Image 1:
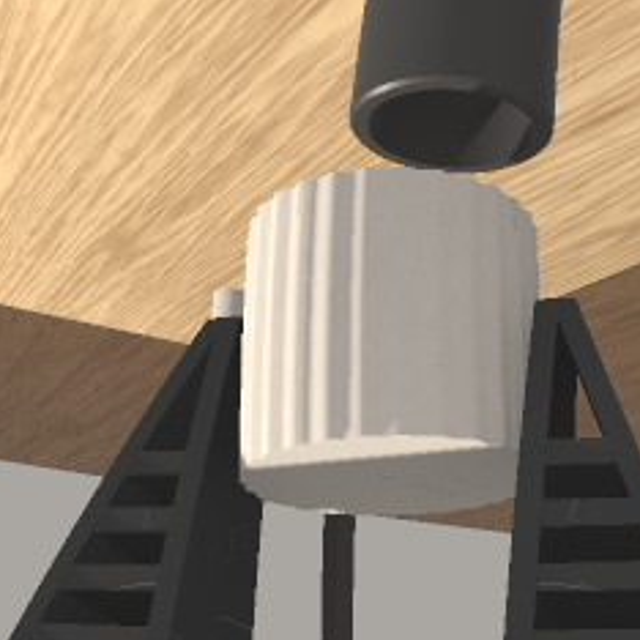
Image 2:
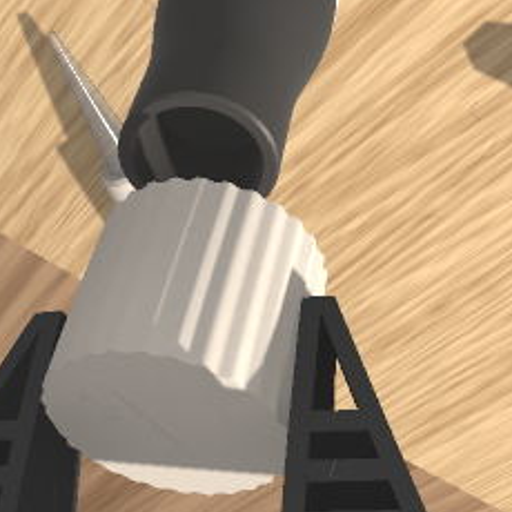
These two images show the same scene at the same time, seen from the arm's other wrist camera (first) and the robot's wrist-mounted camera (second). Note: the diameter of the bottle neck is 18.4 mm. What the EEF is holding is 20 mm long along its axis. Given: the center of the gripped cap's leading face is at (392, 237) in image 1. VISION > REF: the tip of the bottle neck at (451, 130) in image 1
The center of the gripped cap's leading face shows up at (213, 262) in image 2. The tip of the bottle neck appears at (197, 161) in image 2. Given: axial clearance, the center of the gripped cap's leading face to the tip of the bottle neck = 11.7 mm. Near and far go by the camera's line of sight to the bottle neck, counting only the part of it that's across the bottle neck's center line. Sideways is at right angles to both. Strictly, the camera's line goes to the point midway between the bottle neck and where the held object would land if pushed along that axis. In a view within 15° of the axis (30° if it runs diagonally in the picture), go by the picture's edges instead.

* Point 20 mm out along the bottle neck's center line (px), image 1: (436, 347)
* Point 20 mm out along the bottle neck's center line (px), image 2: (158, 295)
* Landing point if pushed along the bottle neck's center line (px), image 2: (231, 187)
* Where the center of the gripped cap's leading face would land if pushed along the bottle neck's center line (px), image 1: (404, 112)

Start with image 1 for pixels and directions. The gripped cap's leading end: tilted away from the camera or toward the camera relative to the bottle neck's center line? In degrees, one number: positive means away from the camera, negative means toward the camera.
4

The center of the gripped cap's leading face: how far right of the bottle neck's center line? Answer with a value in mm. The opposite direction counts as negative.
-4

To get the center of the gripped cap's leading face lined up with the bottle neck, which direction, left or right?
Right

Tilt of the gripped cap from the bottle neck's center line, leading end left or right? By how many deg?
3° left

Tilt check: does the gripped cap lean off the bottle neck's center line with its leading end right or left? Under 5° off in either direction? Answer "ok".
ok

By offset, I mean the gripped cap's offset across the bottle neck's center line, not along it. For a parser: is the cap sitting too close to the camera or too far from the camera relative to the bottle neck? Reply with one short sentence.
It is too close to the camera.
